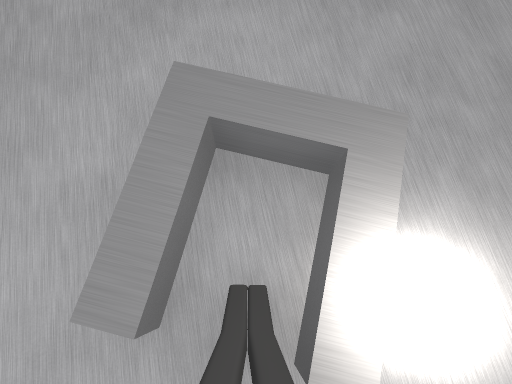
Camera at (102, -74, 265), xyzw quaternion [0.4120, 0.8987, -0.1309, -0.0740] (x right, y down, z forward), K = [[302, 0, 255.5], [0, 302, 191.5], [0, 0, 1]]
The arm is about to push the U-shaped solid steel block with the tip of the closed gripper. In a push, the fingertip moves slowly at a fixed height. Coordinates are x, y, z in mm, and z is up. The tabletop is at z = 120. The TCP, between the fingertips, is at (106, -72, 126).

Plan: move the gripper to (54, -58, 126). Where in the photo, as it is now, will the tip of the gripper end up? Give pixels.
(343, 226)

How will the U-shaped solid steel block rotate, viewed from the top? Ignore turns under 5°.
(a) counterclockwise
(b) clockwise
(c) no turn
a
